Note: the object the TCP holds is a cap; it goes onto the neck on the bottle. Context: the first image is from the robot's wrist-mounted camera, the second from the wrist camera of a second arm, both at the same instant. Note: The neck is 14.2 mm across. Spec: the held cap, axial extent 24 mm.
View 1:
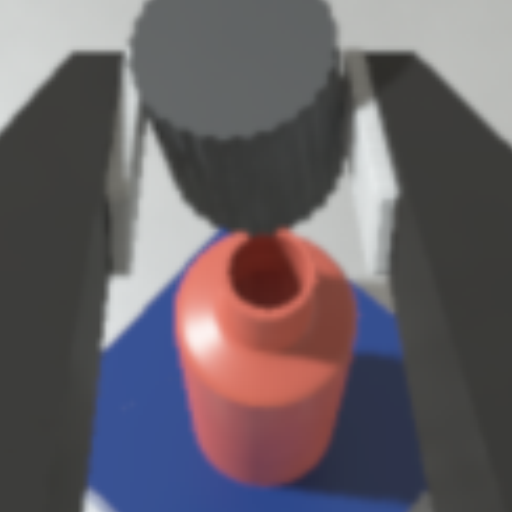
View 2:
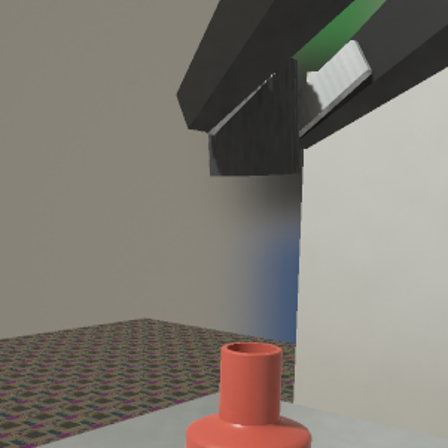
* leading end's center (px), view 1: (257,152)
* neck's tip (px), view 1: (267,271)
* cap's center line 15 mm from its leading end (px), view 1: (242,89)
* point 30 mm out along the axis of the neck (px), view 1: (269,184)
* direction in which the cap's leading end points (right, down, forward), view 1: [0.10, 0.47, 0.88]
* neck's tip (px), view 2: (251,348)
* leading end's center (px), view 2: (255,174)
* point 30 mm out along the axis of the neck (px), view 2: (256,217)
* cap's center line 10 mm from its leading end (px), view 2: (253,129)
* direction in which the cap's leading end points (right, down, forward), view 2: [0.04, 0.99, 0.14]
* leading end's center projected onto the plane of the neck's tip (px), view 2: (248,349)
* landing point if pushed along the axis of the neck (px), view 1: (257,274)
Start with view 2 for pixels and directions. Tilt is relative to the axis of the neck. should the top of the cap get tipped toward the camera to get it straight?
no
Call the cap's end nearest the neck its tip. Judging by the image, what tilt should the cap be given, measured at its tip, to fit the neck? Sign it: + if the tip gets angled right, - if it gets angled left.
-4°
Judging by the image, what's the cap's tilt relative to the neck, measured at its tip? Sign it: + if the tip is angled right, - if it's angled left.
4°
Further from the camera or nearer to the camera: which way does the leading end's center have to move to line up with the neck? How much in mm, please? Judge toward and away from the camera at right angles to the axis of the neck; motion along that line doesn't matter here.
1.4 mm further
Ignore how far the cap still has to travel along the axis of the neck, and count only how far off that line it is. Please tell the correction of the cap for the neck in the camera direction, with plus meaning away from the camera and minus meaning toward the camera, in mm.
+1.4 mm
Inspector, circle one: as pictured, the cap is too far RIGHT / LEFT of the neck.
Left
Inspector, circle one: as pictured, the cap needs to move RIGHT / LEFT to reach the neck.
Right
